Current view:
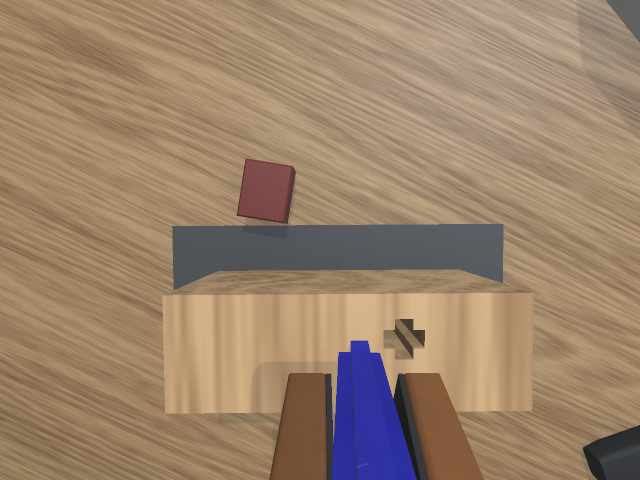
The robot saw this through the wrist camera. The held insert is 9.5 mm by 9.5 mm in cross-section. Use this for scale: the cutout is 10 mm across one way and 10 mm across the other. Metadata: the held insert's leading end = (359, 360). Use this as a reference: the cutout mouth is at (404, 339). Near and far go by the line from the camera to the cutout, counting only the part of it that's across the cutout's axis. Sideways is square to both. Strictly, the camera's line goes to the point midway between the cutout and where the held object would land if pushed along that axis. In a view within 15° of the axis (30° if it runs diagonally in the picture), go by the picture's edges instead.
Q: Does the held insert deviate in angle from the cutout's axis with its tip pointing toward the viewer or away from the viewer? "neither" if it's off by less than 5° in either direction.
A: neither
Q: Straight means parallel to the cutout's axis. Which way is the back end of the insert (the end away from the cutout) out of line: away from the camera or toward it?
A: Toward it
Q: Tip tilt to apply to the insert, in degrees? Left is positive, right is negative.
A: +3°
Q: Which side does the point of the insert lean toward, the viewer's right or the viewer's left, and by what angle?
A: The viewer's right, 3°
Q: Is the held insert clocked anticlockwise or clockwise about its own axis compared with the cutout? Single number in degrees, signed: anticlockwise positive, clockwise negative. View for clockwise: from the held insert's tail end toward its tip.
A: 0
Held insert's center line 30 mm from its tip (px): (367, 432)
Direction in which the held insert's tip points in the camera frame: [0.07, -0.02, 1.00]
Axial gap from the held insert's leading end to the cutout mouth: 4 mm
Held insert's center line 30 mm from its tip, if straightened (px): (381, 435)
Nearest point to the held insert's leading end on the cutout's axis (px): (408, 345)
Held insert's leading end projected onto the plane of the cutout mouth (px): (357, 353)
